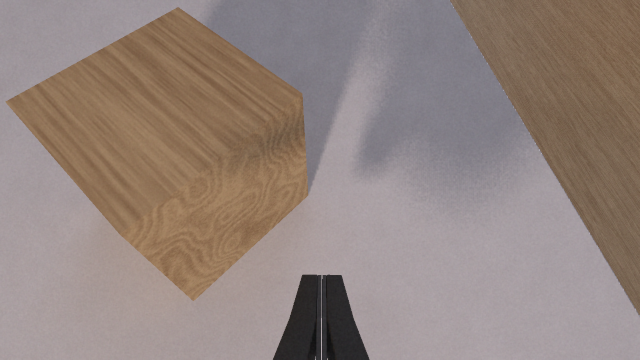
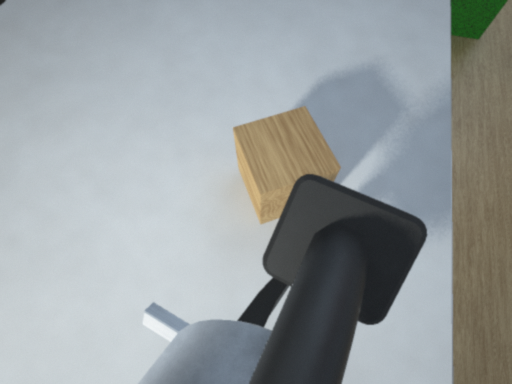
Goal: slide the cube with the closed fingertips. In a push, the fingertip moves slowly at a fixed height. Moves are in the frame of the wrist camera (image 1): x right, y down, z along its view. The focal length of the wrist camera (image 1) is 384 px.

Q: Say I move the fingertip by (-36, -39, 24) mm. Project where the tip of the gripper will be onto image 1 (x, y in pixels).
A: (215, 156)

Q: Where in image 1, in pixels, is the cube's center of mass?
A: (186, 157)

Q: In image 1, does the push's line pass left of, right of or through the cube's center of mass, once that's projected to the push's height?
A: Right of it

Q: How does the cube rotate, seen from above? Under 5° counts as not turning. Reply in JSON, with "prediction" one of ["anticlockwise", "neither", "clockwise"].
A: {"prediction": "anticlockwise"}
